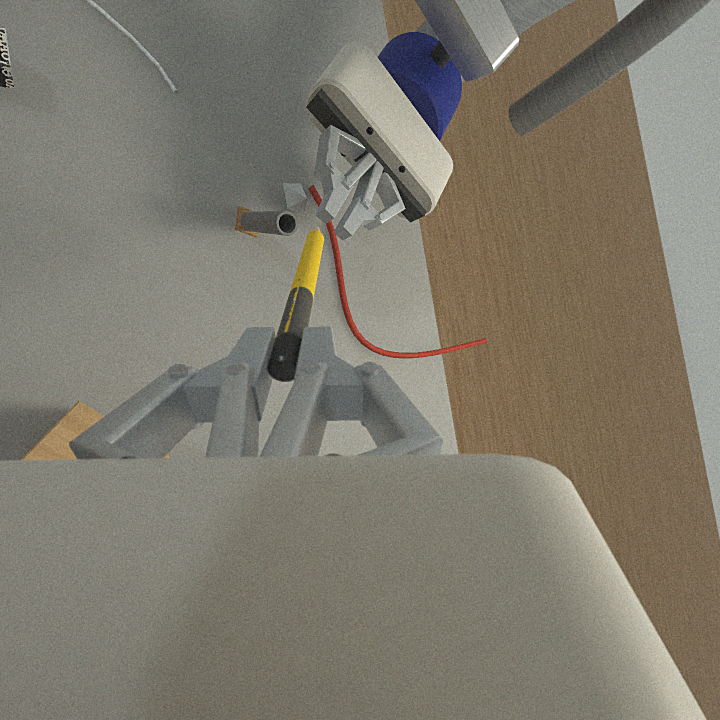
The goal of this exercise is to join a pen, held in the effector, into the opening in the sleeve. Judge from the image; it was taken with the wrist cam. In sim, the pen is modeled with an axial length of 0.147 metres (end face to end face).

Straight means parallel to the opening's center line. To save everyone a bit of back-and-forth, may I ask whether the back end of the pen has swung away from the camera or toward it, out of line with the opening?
Toward
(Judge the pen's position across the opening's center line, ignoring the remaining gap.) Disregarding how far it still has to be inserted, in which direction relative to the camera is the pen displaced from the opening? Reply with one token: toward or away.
away
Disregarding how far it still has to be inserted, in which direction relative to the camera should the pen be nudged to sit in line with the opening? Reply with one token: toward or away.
toward
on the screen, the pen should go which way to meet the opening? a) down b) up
b
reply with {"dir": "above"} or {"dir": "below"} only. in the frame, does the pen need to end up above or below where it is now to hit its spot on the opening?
{"dir": "above"}
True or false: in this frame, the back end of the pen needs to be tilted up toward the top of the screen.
True
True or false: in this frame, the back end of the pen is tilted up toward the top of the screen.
False
